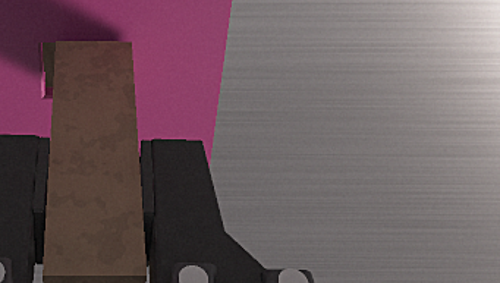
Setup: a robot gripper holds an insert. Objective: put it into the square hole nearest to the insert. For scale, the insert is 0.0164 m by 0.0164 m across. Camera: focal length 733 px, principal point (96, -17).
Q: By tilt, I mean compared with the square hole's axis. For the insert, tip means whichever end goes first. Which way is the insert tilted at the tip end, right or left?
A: Left

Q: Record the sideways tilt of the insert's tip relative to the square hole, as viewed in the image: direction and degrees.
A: Left, 2°

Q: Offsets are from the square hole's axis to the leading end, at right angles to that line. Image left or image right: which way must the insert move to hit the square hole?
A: Image left

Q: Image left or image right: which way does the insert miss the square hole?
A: Image right

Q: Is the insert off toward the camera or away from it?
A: toward
